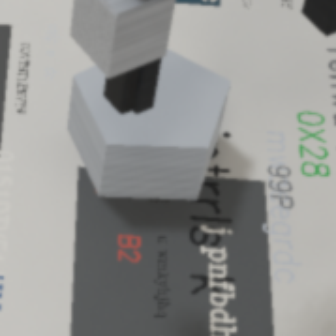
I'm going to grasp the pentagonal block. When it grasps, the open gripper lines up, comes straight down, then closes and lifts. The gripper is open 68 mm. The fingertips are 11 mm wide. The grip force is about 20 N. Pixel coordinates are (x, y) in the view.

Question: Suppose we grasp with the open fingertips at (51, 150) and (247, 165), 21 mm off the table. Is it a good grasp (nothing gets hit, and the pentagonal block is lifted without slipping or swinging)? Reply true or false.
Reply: true
